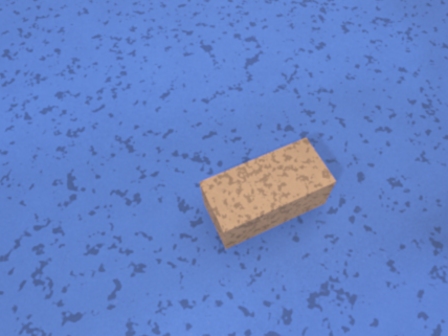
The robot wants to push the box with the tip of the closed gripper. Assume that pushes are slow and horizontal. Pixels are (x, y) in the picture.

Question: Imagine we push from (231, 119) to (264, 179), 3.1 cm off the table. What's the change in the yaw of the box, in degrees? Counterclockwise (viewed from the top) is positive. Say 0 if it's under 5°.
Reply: 0

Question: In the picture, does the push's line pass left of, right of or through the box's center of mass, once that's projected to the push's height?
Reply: Through it

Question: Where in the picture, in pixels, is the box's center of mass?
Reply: (266, 193)

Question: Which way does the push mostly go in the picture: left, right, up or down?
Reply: down
